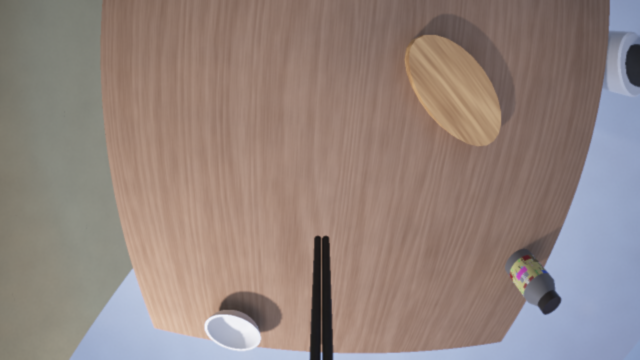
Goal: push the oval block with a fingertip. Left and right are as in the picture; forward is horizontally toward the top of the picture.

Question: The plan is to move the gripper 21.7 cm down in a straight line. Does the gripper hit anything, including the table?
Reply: Yes
